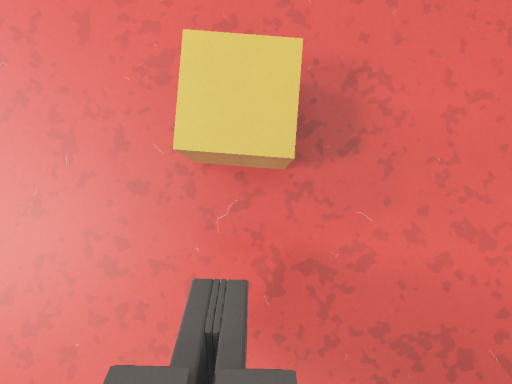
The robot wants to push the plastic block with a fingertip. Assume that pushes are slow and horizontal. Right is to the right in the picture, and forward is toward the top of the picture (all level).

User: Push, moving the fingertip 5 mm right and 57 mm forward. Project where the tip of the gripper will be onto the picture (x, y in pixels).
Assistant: (235, 130)

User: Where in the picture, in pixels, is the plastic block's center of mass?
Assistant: (240, 109)

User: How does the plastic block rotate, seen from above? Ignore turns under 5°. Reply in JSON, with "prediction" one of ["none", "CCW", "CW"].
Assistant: {"prediction": "none"}

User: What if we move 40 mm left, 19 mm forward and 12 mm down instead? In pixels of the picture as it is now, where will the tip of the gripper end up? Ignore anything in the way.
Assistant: (113, 241)

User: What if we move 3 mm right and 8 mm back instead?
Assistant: (229, 331)
